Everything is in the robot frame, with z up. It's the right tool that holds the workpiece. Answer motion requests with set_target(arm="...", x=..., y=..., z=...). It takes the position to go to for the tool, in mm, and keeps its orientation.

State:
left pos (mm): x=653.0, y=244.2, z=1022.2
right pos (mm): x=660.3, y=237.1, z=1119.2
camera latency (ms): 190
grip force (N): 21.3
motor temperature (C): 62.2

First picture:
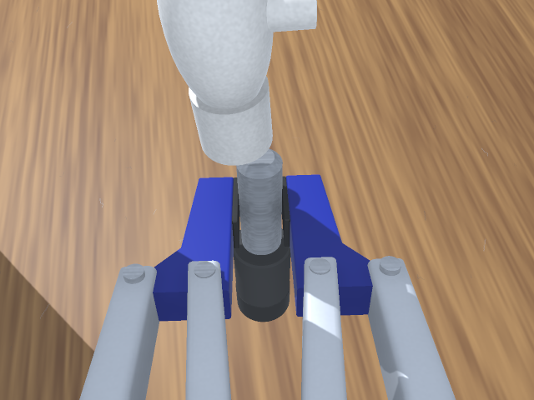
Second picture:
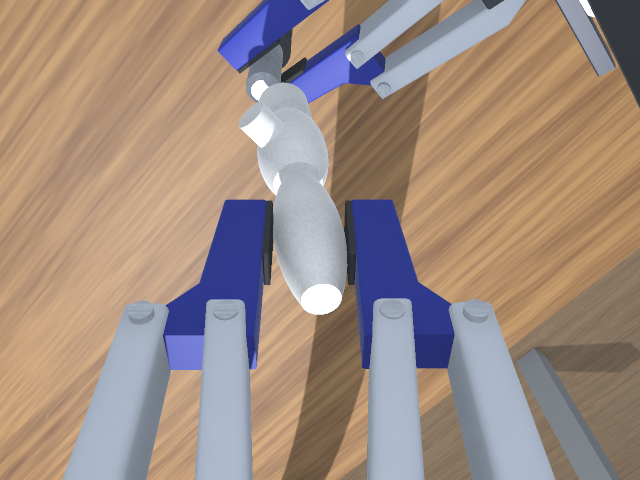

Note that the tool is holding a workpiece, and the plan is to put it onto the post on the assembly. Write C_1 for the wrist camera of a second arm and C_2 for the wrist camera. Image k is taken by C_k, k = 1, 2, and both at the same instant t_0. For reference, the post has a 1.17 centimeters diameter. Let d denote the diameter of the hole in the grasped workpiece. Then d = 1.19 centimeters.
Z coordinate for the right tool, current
1119.2 mm

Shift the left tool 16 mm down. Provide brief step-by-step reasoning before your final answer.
Now at x=653.0, y=244.2, z=1022.2
Move by x=0.0, y=0.0, z=-16.0
x: 653.0 + 0.0 = 653.0
y: 244.2 + 0.0 = 244.2
z: 1022.2 - 16.0 = 1006.2
Answer: set_target(arm="left", x=653.0, y=244.2, z=1006.2)
